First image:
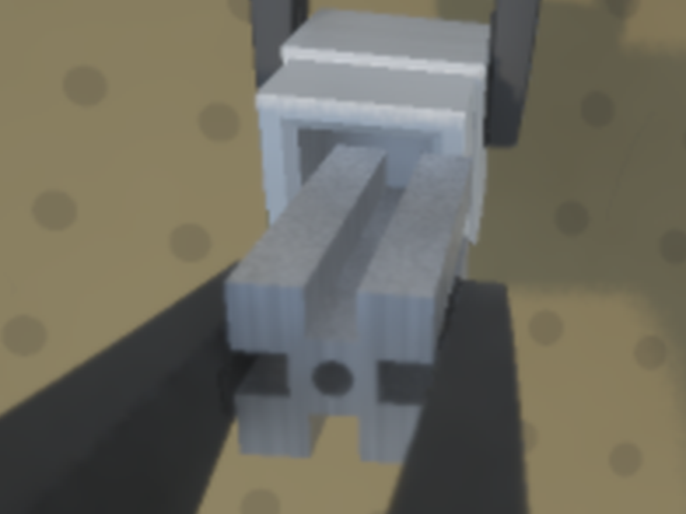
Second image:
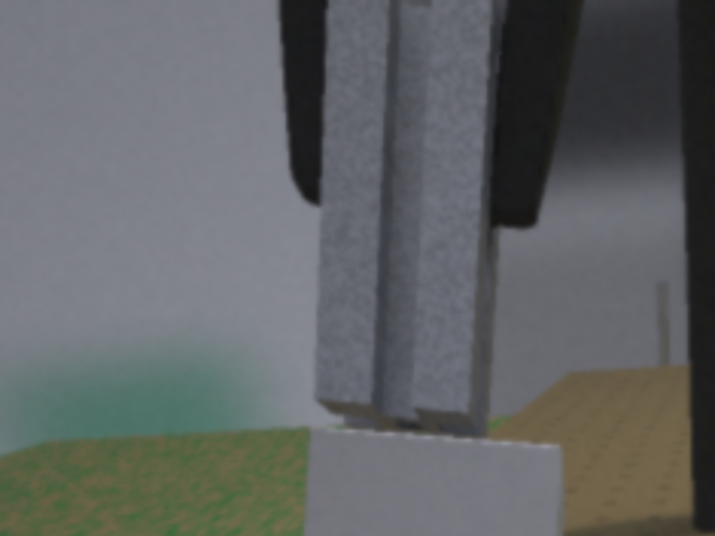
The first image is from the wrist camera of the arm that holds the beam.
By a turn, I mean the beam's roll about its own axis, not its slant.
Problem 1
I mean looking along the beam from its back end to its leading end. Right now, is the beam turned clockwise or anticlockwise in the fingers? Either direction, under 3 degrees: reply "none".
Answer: none

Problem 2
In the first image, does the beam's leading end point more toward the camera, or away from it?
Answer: away
